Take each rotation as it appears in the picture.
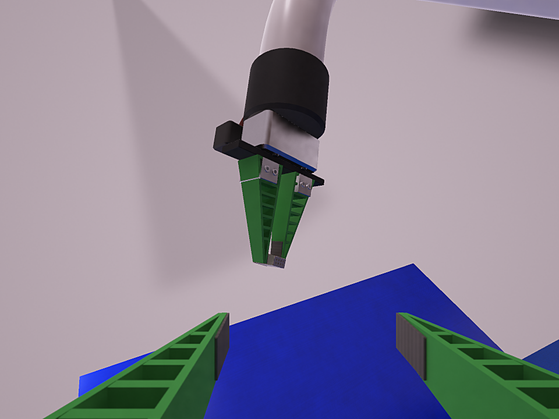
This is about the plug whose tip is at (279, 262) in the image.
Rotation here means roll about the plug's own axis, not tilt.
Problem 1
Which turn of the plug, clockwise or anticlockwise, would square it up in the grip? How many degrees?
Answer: 8° anticlockwise
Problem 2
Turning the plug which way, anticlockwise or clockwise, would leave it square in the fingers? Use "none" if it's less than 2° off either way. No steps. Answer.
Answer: Anticlockwise
